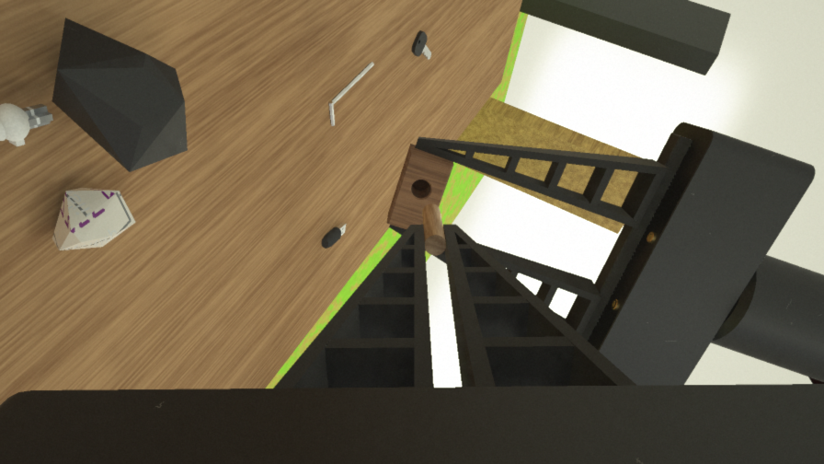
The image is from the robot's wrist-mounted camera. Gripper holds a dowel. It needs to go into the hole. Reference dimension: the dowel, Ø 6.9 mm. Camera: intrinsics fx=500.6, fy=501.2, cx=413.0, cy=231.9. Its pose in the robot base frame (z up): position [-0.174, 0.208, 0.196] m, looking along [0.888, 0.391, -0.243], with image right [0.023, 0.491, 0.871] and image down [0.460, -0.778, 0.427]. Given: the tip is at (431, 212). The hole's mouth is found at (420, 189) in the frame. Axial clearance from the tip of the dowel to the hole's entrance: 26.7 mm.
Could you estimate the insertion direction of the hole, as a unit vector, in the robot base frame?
[0.66, 0.65, -0.38]
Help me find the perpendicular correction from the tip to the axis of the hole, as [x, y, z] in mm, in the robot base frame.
[-1.2, -1.0, -3.7]
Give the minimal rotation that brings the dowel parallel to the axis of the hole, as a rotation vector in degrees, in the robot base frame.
[0, 2, 3]
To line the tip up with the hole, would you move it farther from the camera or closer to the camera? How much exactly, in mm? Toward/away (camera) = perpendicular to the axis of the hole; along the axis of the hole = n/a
1.8 mm closer
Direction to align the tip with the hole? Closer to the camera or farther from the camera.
Closer
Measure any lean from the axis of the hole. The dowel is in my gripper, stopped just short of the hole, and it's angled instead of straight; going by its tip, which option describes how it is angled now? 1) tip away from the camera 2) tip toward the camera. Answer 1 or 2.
1
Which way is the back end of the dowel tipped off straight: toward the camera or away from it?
The back end is tipped toward the camera.
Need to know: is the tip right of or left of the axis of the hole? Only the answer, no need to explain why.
Right
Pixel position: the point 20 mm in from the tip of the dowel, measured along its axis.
(433, 227)
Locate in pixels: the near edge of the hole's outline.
(420, 179)
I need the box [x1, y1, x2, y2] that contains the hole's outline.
[411, 179, 430, 198]
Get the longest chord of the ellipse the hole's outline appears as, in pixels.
20
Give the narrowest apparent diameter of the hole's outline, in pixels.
19
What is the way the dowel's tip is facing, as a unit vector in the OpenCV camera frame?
[0.00, -0.31, 0.95]
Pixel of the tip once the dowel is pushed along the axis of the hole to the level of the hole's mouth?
(429, 192)
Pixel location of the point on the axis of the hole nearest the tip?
(421, 208)
